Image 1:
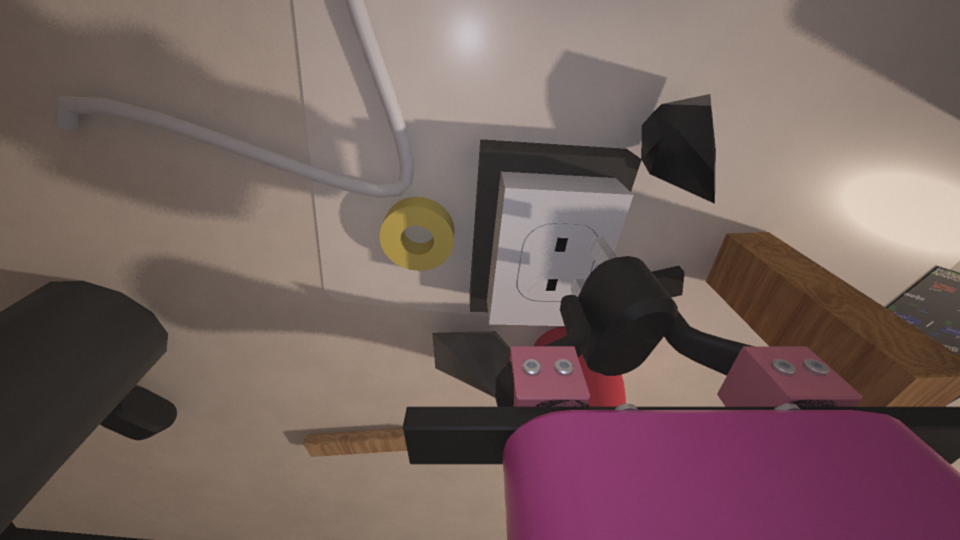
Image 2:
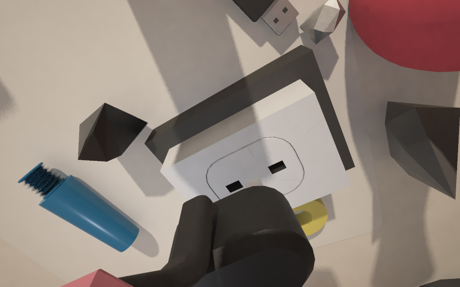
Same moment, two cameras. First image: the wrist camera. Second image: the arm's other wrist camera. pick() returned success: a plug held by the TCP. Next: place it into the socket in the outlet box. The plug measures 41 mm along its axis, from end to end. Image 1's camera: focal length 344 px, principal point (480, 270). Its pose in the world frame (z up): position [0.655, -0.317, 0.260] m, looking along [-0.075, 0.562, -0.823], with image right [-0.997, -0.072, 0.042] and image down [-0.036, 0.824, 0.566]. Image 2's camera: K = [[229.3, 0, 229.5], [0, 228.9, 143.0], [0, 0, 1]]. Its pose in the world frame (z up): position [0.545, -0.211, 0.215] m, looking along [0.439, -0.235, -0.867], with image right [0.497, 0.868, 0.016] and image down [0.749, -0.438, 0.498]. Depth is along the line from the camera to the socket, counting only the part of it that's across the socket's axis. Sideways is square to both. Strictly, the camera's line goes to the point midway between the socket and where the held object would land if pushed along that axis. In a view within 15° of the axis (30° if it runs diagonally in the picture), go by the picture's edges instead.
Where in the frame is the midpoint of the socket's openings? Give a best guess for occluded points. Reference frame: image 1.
(556, 265)

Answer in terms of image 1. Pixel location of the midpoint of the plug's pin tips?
(585, 264)

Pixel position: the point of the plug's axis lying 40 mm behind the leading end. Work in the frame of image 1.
(632, 343)

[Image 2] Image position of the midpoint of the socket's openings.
(255, 177)

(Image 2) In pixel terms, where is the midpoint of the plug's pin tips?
(229, 194)

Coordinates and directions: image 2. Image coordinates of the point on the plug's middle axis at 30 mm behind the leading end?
(235, 252)

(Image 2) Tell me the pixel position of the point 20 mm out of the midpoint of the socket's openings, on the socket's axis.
(261, 209)

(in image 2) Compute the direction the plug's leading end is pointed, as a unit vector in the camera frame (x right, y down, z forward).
[-0.06, -0.34, 0.94]

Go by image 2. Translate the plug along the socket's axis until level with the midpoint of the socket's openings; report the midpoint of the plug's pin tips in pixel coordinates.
(228, 175)

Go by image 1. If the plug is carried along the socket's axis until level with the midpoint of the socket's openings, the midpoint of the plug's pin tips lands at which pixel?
(576, 247)

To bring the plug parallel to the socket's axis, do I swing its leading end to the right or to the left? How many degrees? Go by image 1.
Right, 2 degrees

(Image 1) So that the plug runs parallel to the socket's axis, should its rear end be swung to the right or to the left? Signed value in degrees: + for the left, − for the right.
+2

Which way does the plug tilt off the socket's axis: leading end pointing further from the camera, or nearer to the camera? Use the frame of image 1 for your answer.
Nearer

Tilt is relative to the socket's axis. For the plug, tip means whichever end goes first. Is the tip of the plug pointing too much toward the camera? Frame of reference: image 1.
Yes

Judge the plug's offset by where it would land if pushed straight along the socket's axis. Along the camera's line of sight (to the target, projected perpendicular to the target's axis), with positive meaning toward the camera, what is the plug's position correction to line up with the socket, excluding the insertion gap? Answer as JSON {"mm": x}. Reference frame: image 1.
{"mm": -4.4}

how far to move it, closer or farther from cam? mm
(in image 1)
farther, 4.4 mm

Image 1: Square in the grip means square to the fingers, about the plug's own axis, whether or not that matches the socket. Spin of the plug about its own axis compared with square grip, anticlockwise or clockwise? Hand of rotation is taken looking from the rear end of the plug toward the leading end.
Clockwise

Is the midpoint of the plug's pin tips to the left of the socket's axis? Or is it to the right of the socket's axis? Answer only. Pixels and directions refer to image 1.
Right

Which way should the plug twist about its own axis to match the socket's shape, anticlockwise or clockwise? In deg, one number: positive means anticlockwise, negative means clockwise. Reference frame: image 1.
+4

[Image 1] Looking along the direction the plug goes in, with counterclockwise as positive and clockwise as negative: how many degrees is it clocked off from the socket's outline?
-4°

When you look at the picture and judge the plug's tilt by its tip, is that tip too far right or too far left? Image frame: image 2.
The tip is too far left.

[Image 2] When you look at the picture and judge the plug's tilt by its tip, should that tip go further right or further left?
The tip should go further right.
